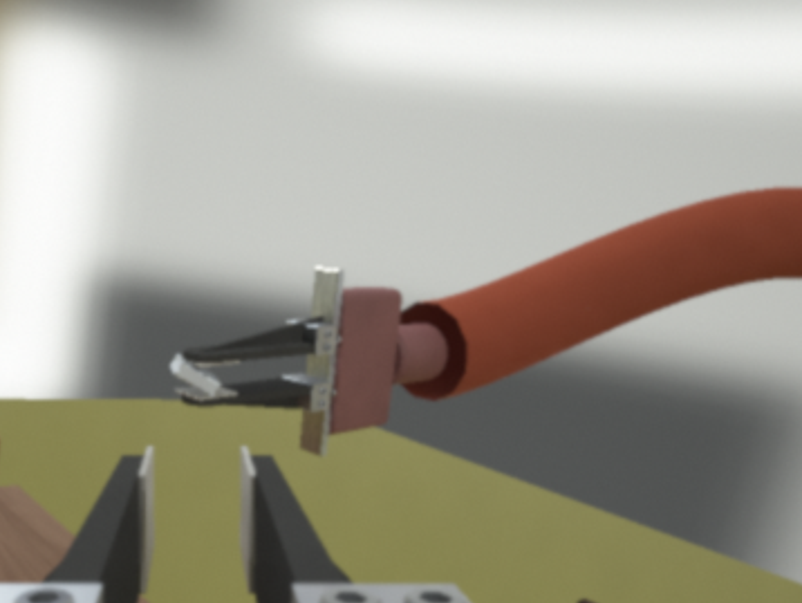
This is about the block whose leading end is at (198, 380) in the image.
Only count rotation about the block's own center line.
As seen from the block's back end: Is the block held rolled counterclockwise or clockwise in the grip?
counterclockwise
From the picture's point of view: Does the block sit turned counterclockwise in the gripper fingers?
no
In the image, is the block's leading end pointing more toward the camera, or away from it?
toward
